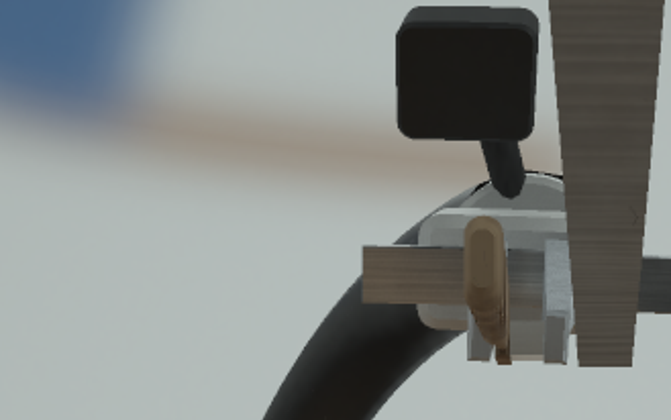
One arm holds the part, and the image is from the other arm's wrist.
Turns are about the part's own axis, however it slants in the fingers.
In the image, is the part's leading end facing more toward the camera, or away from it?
Toward
